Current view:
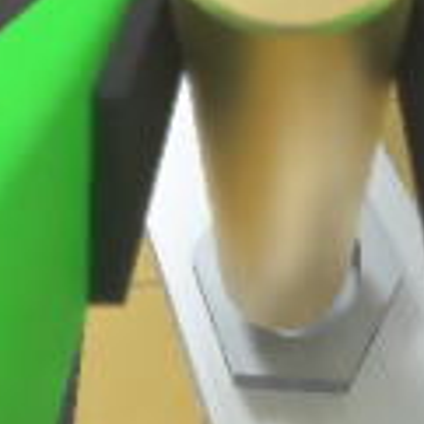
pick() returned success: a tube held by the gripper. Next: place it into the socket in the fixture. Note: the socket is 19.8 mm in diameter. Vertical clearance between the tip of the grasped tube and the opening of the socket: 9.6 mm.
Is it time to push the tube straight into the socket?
Not yet. Tilt the tube's tail end 3° away from the camera, pivoting on its bottom. Move the tube 2.1 mm right and 1.8 mm away from the camera. Then slide it straight in.

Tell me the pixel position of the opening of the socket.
(298,258)

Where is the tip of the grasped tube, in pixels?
(284,250)

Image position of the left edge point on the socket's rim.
(234,255)

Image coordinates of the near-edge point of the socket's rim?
(294,336)

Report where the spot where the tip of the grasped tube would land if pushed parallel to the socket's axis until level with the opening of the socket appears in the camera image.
(283,271)

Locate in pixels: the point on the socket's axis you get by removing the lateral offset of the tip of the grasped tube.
(299,237)

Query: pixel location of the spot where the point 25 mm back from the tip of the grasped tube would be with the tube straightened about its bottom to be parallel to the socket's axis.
(286,185)

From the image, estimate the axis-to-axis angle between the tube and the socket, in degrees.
3
